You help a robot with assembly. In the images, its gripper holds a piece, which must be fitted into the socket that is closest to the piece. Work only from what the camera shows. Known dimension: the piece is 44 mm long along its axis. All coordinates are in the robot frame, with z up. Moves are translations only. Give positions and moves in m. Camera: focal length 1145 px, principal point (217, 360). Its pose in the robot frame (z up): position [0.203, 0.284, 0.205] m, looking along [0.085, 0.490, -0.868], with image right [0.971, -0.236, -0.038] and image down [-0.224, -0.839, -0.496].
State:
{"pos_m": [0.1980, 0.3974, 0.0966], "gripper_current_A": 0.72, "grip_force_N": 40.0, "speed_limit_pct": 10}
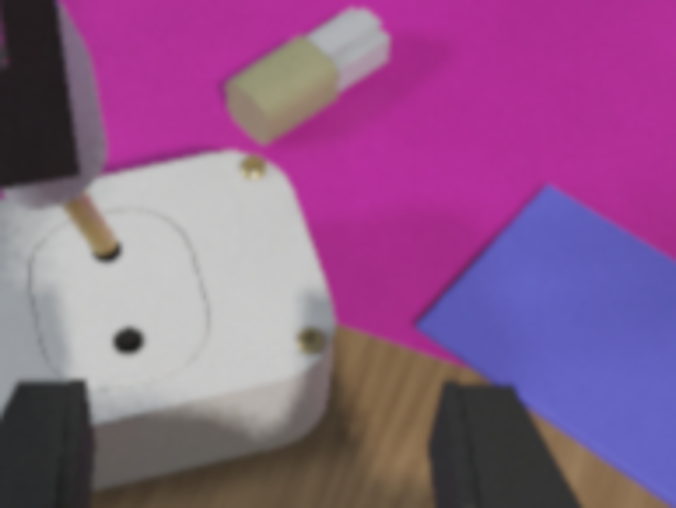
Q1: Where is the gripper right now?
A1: [0.1980, 0.3974, 0.0966]
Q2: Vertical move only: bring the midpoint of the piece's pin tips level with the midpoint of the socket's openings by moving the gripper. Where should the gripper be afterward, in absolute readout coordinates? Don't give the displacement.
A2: [0.1980, 0.3974, 0.0740]
